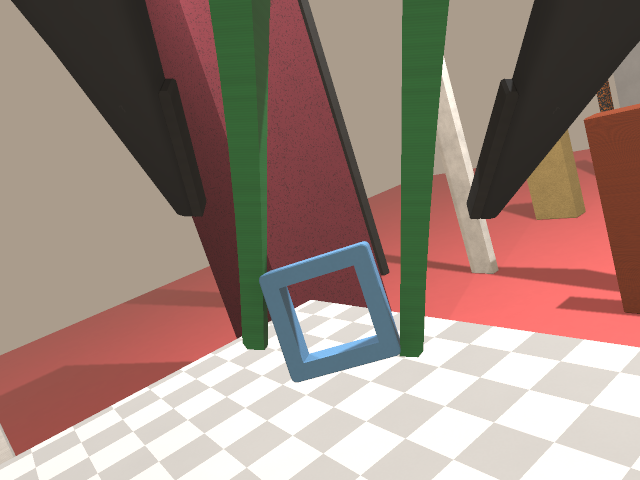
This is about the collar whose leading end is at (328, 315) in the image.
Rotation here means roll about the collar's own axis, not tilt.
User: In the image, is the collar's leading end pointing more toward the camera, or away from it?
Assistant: Toward
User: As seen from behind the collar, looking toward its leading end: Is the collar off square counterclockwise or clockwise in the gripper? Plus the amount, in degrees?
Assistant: Clockwise, 18.1 degrees
